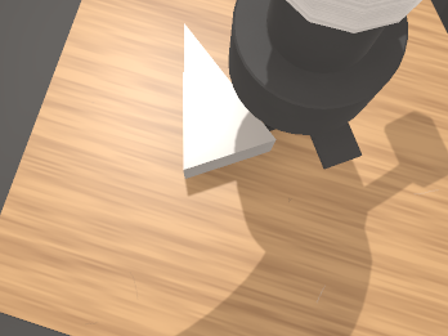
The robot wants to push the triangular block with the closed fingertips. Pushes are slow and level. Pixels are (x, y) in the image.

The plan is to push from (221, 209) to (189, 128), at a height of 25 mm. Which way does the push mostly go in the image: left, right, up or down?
up

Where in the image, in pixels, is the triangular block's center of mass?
(213, 116)

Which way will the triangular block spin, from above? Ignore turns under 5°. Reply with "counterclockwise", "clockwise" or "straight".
clockwise
